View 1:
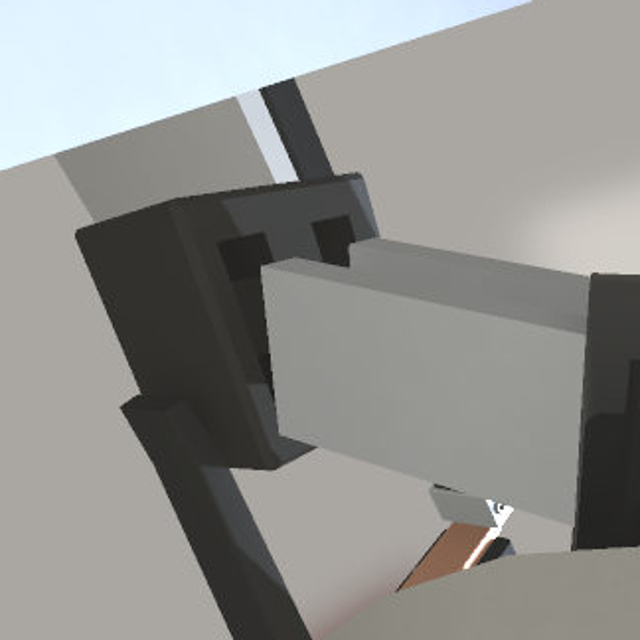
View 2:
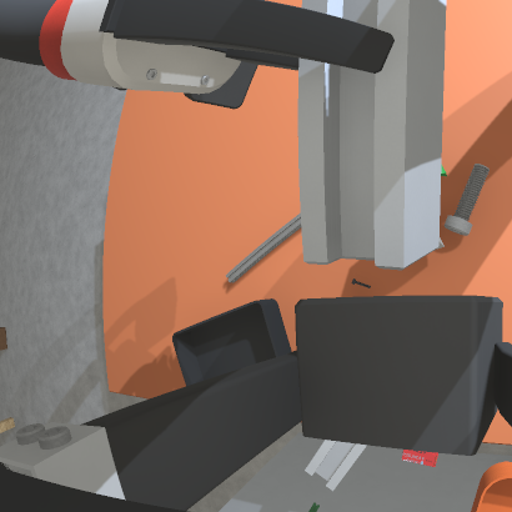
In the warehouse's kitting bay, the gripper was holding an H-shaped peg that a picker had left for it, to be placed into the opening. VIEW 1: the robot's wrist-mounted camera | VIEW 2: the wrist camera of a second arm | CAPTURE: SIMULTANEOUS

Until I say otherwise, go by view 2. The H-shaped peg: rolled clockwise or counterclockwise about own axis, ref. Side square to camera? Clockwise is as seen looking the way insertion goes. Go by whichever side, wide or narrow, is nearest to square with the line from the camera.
Clockwise
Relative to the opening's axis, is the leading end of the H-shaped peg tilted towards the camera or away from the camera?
Away
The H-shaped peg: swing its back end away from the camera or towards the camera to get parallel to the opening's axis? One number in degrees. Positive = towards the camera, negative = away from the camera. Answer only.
-18.6
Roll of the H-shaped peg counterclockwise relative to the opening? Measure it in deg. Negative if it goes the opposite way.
-1.2
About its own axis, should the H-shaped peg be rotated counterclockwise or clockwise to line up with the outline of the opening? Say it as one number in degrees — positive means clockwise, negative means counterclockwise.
-1.2
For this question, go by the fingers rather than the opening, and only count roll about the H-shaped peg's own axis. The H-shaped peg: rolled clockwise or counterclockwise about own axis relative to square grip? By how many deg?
Clockwise, 5.5°
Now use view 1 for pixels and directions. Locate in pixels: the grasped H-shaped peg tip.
[325, 330]
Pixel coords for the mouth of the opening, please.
[314, 308]
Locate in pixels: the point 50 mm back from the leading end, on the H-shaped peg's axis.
[520, 378]
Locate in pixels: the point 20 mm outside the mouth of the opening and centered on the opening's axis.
[369, 301]
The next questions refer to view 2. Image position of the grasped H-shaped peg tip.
[375, 255]
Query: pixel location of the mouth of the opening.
[408, 296]
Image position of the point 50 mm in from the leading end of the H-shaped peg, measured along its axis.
[374, 117]
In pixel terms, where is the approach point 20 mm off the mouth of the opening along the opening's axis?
[407, 242]
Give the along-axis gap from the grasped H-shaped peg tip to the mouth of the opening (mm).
15 mm
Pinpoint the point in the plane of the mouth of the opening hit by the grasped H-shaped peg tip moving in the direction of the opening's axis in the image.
[375, 297]
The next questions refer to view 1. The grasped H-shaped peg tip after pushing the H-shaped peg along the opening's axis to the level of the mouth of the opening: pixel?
[283, 335]
